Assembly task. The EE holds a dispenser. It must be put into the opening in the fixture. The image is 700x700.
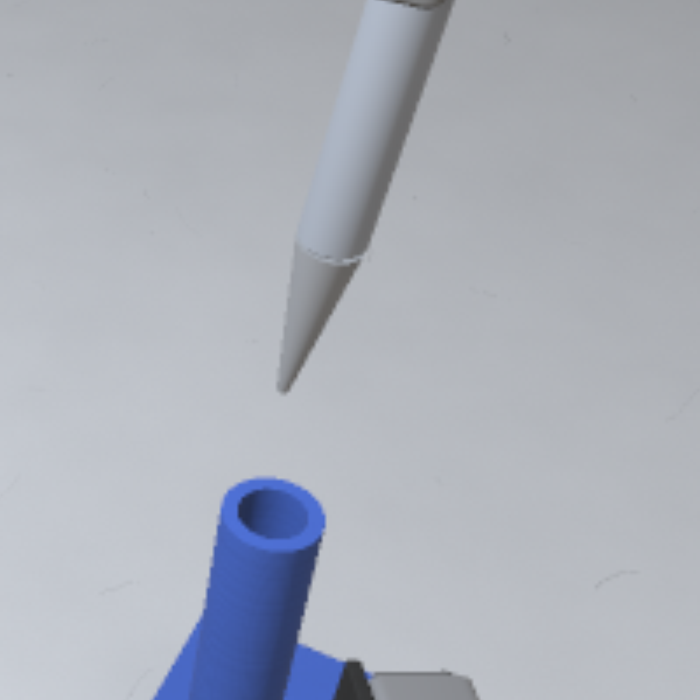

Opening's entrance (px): (272, 513)
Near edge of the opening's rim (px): (268, 538)
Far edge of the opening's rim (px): (277, 489)
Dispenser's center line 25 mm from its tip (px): (322, 268)
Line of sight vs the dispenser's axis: 48°
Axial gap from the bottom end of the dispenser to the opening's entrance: 8 mm
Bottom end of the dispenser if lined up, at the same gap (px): (280, 478)
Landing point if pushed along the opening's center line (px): (276, 423)
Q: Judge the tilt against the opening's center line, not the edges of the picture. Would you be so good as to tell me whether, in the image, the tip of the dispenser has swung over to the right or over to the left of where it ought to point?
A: It has swung 5° over to the left.
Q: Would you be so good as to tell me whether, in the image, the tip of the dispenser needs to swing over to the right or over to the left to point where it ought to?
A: It needs to swing 5° over to the right.
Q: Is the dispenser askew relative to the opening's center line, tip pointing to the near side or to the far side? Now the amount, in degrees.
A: 1° to the far side
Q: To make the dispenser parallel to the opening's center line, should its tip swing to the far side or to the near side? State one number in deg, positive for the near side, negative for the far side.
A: 1
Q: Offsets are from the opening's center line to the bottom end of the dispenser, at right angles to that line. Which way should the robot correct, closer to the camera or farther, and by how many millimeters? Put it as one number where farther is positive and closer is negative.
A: -20 mm
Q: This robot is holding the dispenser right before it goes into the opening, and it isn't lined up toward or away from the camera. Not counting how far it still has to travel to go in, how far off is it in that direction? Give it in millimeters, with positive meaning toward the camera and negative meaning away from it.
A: -20 mm
